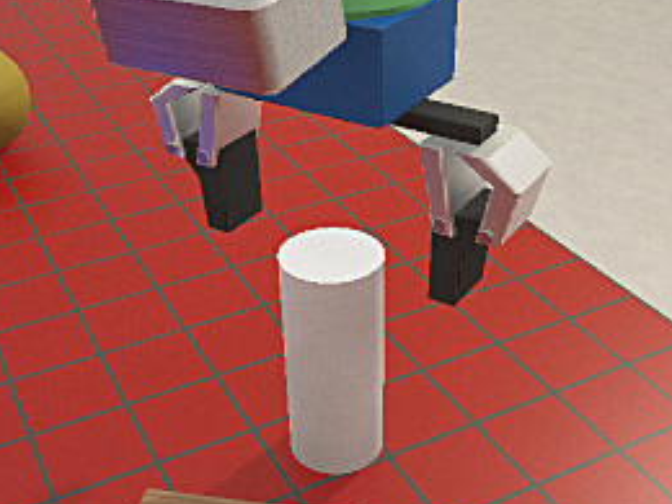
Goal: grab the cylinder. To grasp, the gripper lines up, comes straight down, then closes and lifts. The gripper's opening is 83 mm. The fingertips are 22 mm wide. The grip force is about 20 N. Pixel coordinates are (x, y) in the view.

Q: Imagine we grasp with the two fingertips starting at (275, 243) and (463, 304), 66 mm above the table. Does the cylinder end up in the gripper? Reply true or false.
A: false
